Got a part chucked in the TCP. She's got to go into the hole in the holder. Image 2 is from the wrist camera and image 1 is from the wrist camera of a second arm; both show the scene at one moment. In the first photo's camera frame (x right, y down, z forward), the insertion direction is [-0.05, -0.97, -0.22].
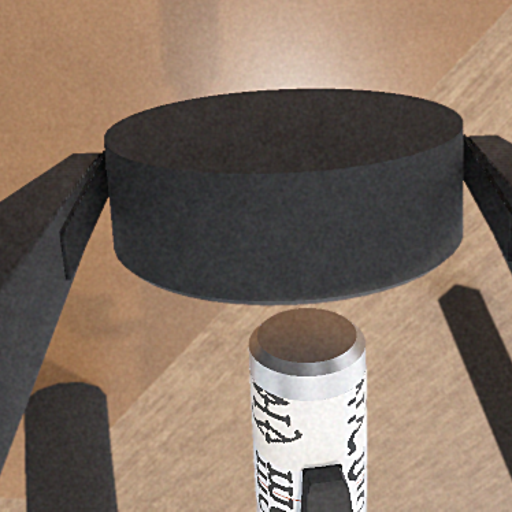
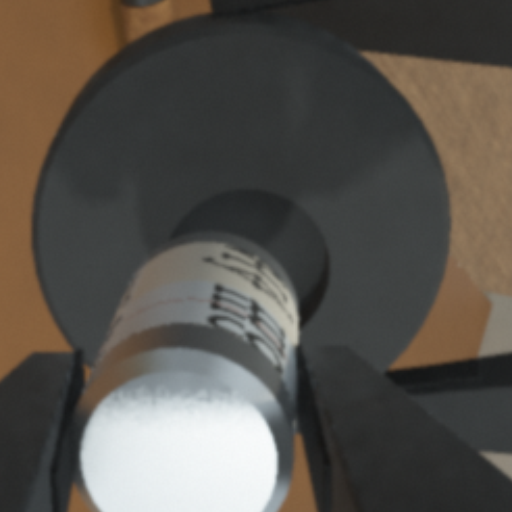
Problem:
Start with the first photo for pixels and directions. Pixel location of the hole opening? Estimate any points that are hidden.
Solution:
[315, 232]
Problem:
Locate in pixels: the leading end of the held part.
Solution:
[306, 333]
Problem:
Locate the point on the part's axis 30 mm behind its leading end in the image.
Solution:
[309, 444]
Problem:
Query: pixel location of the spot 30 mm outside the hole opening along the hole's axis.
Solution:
[320, 362]
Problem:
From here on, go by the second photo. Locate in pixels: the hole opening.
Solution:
[246, 270]
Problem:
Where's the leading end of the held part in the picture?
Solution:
[211, 311]
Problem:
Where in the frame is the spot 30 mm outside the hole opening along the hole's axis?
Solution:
[255, 328]
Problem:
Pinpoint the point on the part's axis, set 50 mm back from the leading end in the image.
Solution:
[180, 448]
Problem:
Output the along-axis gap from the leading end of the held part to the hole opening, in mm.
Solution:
26.3 mm
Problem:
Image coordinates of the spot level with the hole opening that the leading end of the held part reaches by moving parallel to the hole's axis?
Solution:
[208, 262]
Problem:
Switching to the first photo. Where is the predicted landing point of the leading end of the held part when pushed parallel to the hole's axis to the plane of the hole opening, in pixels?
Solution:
[302, 223]
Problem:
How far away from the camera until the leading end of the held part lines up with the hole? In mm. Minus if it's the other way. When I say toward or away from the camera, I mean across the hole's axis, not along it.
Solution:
-6.1
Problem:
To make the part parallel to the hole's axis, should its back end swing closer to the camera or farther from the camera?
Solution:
Closer
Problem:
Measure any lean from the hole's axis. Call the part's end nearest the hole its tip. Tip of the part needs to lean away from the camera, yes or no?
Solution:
Yes
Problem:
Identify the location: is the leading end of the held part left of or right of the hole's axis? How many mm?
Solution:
Left, 2.7 mm
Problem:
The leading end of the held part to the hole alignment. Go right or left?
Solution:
Right
